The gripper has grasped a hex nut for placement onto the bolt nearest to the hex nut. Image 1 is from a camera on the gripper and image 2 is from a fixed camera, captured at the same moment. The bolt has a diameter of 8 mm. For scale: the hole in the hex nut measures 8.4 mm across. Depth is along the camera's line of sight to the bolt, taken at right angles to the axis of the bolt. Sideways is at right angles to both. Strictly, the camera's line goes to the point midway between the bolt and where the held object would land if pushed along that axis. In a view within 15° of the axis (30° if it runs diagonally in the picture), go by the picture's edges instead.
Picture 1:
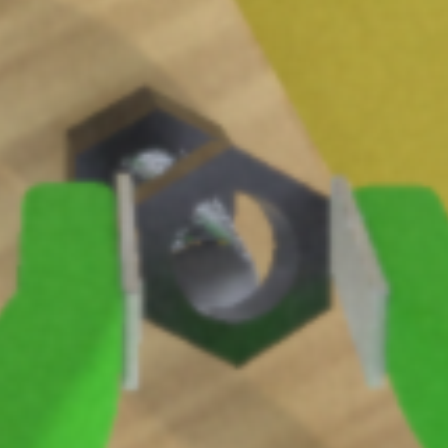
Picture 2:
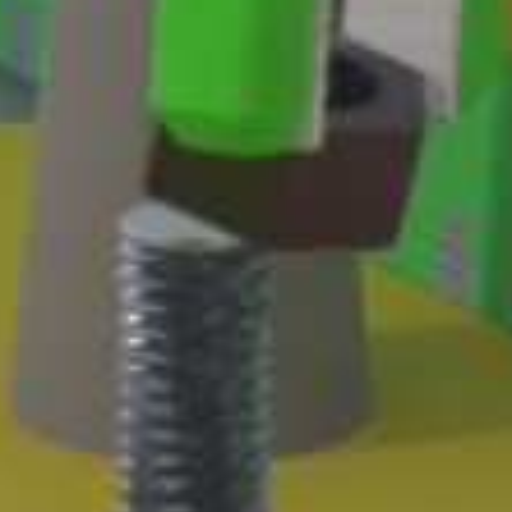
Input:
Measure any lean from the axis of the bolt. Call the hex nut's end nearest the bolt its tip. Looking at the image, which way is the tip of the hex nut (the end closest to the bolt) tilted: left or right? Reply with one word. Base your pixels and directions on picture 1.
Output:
left
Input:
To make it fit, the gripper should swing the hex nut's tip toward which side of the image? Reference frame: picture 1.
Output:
Right
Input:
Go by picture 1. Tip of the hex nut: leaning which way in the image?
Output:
Left
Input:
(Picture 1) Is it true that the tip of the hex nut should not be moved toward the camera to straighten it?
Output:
No
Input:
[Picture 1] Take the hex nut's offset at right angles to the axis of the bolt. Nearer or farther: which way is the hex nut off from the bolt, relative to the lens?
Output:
Nearer
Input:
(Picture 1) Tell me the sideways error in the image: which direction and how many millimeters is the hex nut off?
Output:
Right, 2 mm
